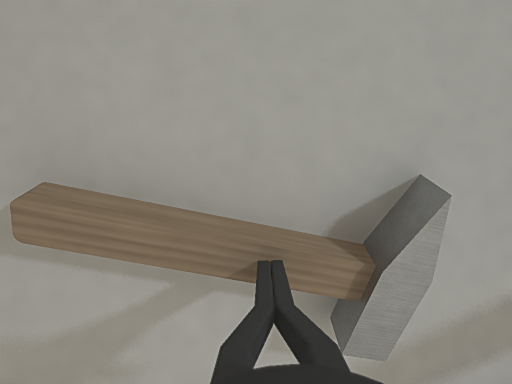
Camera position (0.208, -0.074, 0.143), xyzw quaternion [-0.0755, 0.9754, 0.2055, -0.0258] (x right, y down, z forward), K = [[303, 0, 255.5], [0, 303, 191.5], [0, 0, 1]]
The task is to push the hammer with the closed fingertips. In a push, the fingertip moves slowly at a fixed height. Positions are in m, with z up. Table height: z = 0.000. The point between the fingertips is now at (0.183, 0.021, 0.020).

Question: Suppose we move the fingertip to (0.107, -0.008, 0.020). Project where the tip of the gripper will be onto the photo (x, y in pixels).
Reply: (436, 240)

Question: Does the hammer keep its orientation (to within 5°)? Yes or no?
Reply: No

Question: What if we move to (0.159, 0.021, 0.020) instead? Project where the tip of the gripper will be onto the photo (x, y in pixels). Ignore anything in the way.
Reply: (316, 276)
